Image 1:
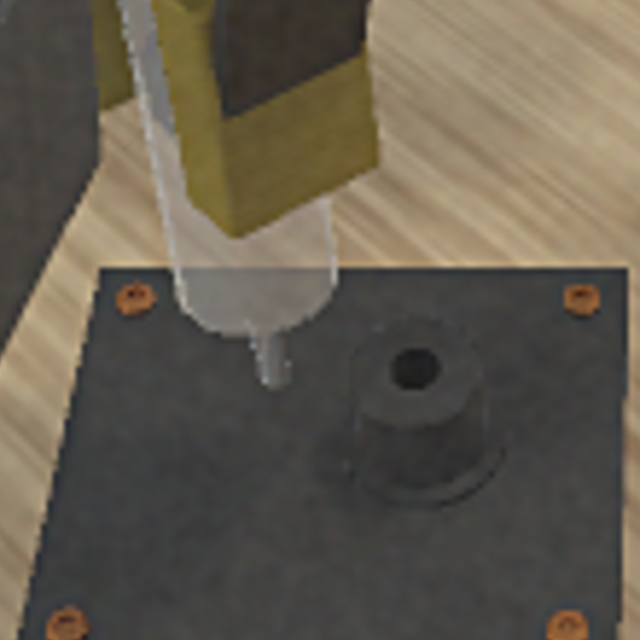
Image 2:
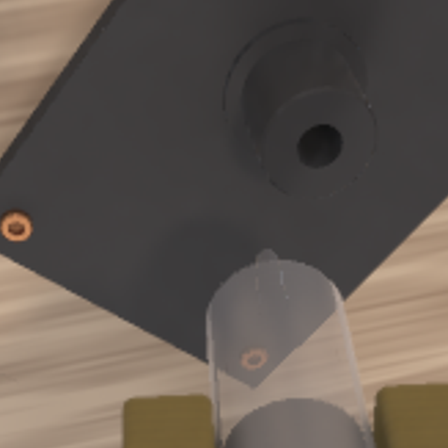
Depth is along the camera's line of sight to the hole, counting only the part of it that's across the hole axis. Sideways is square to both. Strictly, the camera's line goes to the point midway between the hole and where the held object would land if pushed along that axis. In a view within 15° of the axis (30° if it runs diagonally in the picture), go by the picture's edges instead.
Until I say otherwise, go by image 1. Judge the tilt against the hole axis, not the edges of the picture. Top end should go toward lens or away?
toward
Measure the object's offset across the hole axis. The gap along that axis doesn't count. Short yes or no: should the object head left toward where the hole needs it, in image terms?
No
